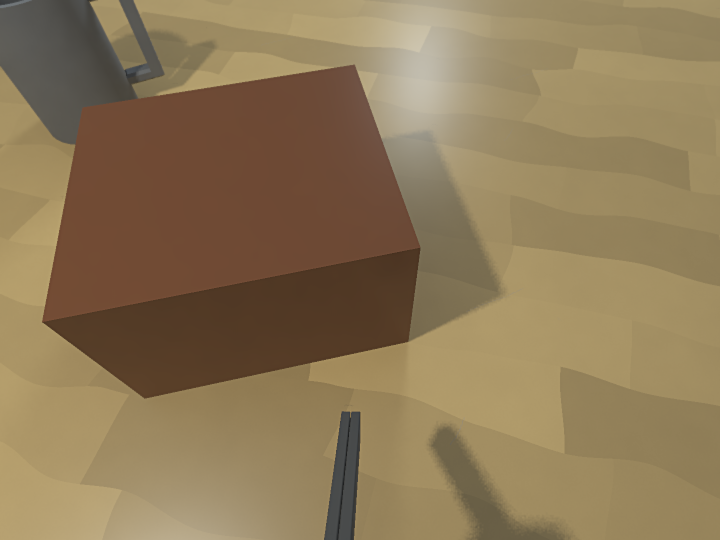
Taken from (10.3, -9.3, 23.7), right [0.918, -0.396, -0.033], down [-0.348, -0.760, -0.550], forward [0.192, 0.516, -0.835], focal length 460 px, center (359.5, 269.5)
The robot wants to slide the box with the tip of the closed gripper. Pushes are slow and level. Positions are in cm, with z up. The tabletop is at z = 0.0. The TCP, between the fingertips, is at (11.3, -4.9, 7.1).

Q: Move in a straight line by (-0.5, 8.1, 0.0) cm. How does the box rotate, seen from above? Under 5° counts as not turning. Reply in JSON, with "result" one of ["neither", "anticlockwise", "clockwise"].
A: {"result": "neither"}

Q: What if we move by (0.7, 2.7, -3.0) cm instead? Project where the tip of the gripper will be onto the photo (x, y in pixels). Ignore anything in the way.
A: (346, 378)

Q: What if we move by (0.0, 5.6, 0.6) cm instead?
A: (297, 292)
